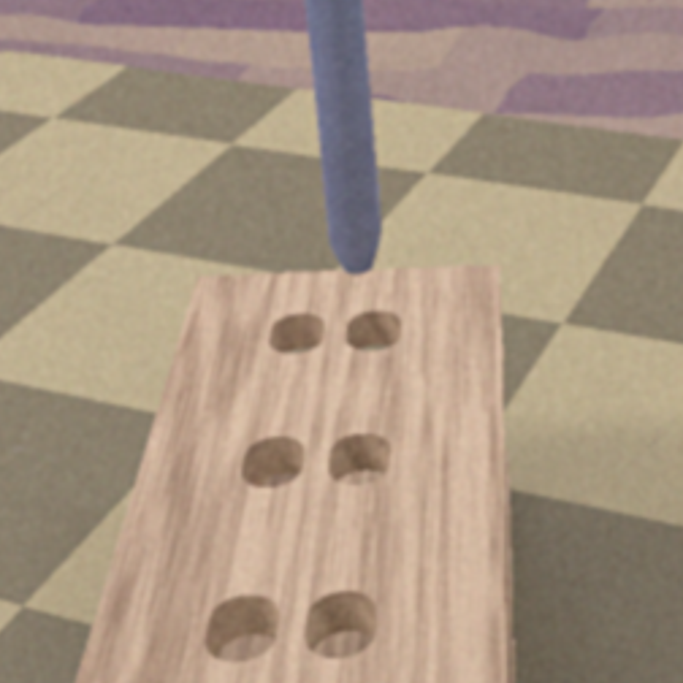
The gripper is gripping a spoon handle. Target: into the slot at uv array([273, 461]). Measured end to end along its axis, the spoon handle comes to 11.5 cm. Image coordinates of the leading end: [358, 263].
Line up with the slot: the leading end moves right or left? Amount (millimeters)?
left, 13 mm
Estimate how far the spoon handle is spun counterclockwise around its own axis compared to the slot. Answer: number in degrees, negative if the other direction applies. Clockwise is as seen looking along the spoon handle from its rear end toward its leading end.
0
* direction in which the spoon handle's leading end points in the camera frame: [0.04, 0.88, 0.48]
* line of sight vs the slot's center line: 54°
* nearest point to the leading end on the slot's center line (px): [248, 269]
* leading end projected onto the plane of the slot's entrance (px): [376, 455]
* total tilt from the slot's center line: 0°
